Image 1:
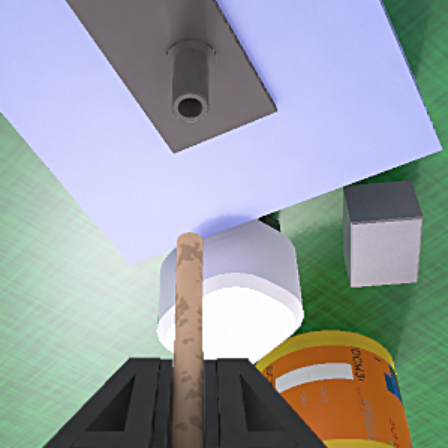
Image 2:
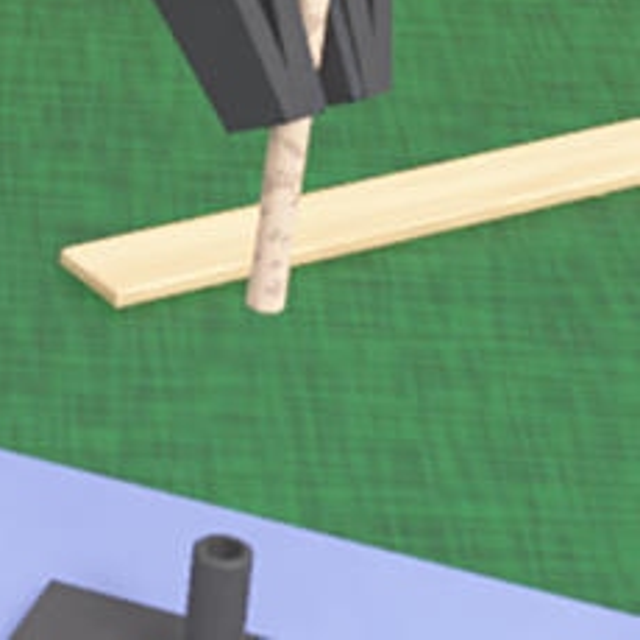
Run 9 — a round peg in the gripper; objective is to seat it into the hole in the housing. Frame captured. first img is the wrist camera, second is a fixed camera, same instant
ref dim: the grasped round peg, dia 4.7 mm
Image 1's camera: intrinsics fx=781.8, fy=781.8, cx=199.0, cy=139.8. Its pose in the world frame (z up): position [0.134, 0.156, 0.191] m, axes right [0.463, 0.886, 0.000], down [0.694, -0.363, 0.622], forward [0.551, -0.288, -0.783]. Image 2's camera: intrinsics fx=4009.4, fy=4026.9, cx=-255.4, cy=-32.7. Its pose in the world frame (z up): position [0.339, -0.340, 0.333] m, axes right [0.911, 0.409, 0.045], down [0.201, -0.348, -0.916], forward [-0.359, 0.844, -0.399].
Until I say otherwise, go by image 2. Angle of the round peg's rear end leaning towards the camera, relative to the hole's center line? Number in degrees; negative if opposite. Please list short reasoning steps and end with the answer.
If it were straight, the round peg would be seen about 62° from end-on
It's seen about 61° from end-on
Its rear end leans 62 - 61 = 1° towards the camera, so its tip points away from the camera
So: 1
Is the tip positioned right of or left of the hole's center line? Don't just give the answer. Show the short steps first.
Tip at [264, 302], hole at [223, 548]
Gap along the axis ≈ 37.8 mm
Pushed straight in, it lands at [237, 556]
Its miss has a component of 14.8 px right
Scale that way ≈ 7.62 px/mm
Offset = 14.8 / 7.62 = 1.9 mm
So: right
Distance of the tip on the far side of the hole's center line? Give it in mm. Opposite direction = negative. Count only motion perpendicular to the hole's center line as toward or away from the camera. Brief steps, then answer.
Image 2: tip at [264, 302], hole at [223, 548]
Image 1: tip at [189, 241], hole at [190, 107]
Let g be the gap along the axis, d the offset away from image 2's camera, and s the offset to the right in image 2
s ≈ 1.9 mm
In image 2 it looks 31.6 mm out along the axis: 0.86 g + 0.52 d = 31.6
In image 1 it looks 24.2 mm out along the axis: 0.59 g - 0.55 d + 0.59 s = 24.2
Solving: g = 37.7 mm, d = -1.5 mm
So: -1.5
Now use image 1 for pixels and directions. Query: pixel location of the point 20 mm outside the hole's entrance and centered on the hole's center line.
[189, 167]
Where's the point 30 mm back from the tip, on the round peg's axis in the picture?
[188, 388]
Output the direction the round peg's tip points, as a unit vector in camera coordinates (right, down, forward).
[0.00, -0.65, 0.76]
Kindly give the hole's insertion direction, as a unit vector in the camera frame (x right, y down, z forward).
[0.00, -0.62, 0.78]
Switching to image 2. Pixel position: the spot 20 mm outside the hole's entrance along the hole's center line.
[237, 416]
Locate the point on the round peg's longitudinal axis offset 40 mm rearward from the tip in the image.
[305, 22]
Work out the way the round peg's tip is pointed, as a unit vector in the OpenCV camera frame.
[-0.07, 0.90, 0.43]
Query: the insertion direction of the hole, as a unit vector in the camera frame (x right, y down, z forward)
[-0.04, 0.92, 0.40]
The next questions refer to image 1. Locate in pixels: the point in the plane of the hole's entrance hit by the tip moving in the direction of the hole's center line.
[191, 116]
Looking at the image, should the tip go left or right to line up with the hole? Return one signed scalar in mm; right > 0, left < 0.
-0.3
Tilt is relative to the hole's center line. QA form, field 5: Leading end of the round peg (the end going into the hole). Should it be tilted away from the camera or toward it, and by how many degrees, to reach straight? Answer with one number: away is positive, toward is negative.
2°
